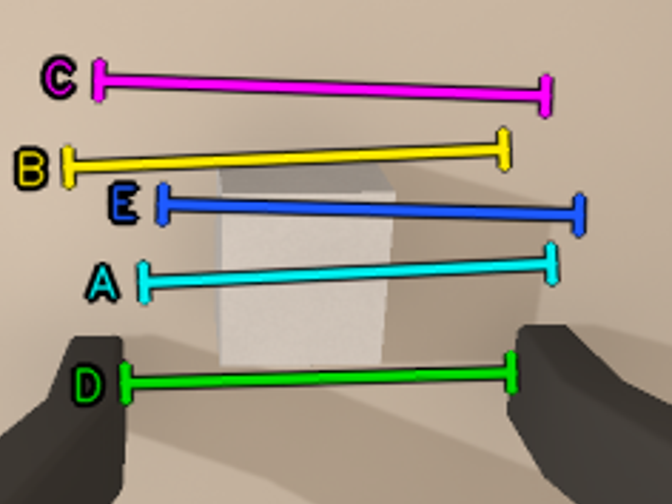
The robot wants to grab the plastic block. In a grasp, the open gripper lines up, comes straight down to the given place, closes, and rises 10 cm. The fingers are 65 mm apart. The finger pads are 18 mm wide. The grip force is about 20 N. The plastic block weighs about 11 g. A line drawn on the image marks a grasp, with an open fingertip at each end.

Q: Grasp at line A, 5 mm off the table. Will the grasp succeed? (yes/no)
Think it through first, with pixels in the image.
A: Open fingertips: [143, 282] and [551, 263]
Way in: clear.
The fingers overlap it by 12 mm from their tips.
Width at the pads: 24 mm
Once gripped, the pads press on it head-on.
Weight: about 11 g
Center of mass: [297, 257], 6 mm horizontally from the middle of where it's gripped
The pads can hold that.
Answer: yes
